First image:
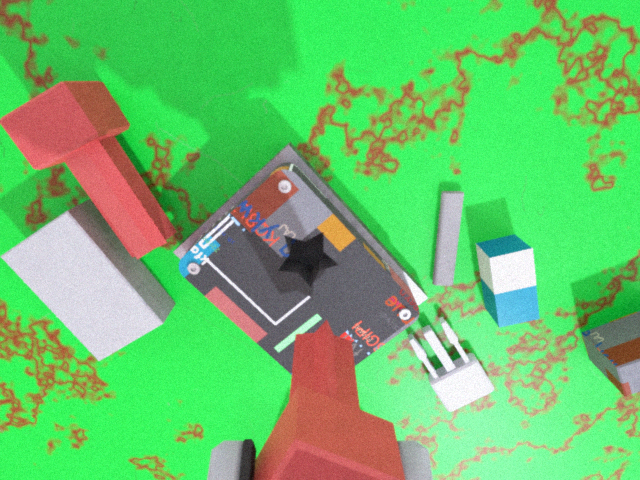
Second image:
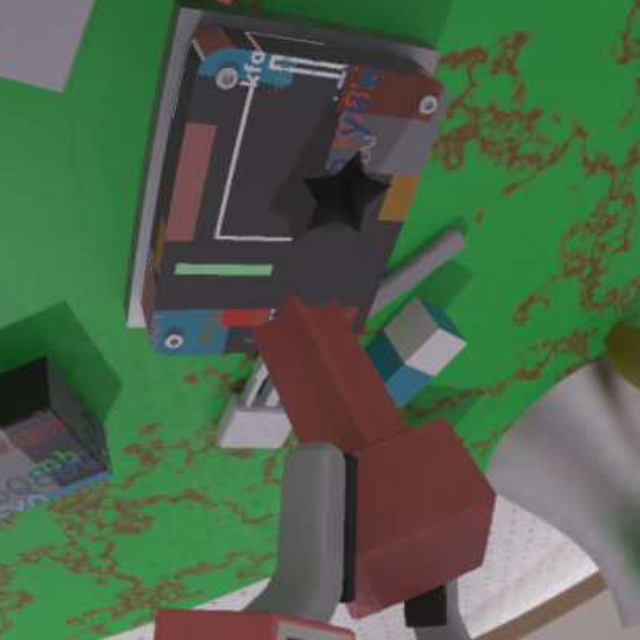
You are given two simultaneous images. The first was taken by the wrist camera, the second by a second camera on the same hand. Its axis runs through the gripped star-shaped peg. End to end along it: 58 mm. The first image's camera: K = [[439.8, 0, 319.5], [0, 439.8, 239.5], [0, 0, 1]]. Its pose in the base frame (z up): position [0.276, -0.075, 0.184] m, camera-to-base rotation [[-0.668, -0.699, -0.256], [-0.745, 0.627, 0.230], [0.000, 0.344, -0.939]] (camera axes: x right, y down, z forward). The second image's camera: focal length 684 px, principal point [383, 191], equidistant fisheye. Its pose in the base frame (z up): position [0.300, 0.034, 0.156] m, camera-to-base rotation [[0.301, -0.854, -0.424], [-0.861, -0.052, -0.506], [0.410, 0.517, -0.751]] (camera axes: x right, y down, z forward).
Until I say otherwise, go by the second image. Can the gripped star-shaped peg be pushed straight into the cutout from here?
Not yet. Turn the gripped star-shaped peg 22° clockwise, as seen from its back end. Shift the gripped star-shaped peg 22.3 mm to the right and 9.0 mm toward the viewer. Then guide it straight in.

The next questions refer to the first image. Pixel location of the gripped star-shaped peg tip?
[322, 345]

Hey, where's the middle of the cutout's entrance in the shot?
[307, 258]

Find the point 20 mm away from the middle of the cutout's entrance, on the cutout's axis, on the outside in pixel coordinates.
[305, 283]

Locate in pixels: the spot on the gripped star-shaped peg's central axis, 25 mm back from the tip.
[322, 397]

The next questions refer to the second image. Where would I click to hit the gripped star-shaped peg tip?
[295, 326]

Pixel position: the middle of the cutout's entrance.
[344, 196]

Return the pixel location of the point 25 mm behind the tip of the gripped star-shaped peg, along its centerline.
[341, 417]

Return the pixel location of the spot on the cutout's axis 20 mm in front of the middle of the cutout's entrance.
[382, 250]

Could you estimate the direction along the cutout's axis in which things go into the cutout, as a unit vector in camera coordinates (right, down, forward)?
[-0.41, -0.52, 0.75]

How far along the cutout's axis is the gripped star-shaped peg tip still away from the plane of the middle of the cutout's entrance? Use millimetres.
17.2 mm

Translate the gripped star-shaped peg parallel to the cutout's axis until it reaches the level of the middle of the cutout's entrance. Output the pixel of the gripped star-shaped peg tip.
[271, 274]

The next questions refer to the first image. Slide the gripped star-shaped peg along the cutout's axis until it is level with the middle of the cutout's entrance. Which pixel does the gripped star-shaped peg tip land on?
[322, 318]
